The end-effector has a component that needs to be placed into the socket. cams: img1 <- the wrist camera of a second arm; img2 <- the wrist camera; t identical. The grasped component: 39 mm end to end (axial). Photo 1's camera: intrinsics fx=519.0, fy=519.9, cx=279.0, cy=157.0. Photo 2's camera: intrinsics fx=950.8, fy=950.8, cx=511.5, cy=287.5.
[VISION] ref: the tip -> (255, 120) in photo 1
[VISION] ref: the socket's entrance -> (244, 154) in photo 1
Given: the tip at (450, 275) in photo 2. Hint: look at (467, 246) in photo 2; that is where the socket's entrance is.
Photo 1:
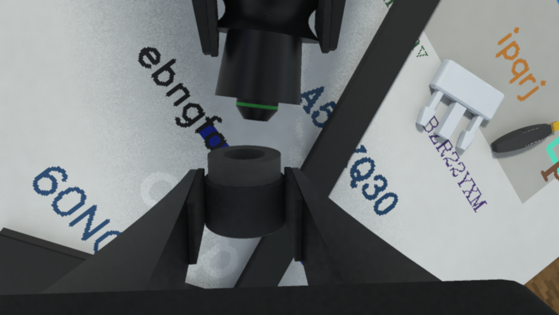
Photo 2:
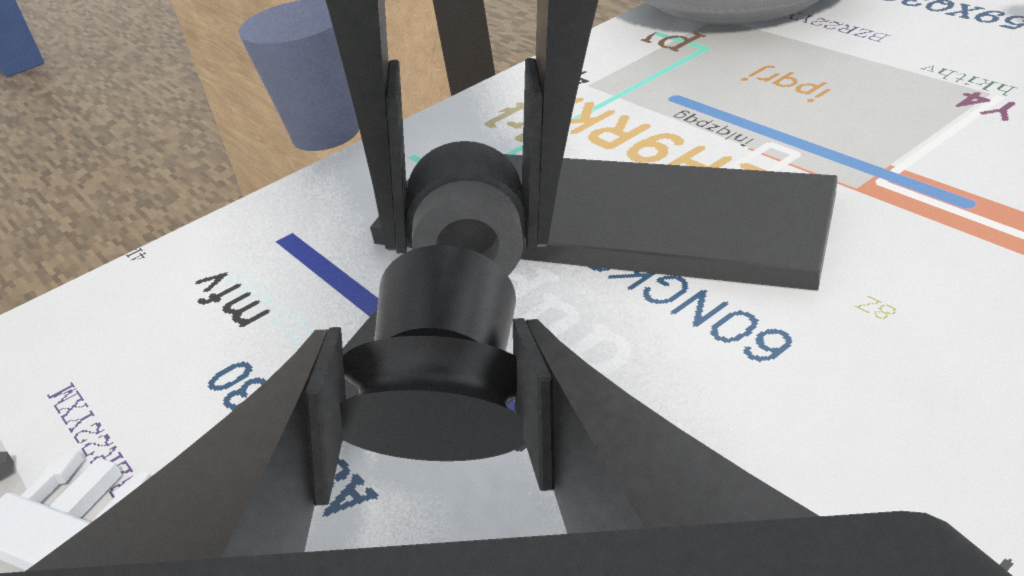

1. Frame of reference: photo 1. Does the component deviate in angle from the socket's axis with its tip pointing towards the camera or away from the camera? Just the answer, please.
Towards
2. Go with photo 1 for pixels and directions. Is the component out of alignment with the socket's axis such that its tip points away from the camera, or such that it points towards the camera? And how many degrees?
8° towards
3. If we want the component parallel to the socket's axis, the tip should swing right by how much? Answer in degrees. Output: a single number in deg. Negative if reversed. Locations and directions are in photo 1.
7
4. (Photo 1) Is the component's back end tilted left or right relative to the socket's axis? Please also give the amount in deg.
7° right
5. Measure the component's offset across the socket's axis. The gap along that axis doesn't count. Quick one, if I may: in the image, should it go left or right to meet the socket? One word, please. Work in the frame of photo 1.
left
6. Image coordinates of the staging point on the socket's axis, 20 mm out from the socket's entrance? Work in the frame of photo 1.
(243, 92)
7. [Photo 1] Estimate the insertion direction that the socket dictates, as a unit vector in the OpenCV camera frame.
[0.00, 0.97, 0.26]
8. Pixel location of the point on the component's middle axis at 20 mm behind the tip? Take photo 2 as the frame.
(440, 347)
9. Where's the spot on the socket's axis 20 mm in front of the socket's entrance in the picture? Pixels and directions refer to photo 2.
(470, 300)
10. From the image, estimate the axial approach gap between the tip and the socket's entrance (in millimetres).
11
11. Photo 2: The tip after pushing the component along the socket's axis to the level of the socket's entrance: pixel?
(450, 246)
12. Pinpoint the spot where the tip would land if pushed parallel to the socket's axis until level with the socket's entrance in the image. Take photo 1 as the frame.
(255, 153)
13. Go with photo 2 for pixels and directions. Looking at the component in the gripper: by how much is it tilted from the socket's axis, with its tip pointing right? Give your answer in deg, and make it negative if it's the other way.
7
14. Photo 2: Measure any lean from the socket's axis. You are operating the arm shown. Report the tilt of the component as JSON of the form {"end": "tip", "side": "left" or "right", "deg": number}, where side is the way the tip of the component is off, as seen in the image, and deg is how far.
{"end": "tip", "side": "right", "deg": 7}
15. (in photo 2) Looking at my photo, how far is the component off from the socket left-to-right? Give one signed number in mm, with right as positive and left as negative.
-4 mm
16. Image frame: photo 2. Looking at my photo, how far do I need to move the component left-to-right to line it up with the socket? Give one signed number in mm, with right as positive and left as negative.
+4 mm
